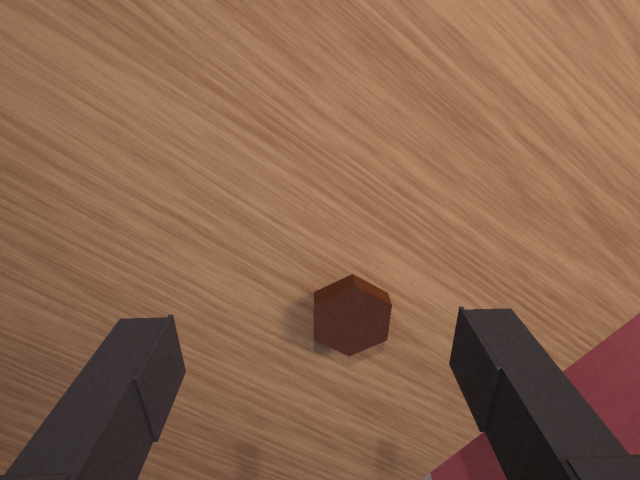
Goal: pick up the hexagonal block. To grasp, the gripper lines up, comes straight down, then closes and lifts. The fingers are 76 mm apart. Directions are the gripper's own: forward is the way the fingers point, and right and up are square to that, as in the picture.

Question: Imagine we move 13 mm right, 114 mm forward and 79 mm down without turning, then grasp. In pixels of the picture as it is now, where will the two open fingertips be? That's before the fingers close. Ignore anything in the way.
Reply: [278, 318] and [395, 315]

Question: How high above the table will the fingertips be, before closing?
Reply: 8 mm

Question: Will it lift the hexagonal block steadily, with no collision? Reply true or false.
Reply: true

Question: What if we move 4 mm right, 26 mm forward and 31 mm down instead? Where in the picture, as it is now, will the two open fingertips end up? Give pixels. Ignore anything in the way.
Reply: [227, 360] and [428, 354]

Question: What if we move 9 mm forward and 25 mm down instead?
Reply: [202, 383] and [433, 377]

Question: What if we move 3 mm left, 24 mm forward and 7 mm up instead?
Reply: [190, 277] and [422, 271]
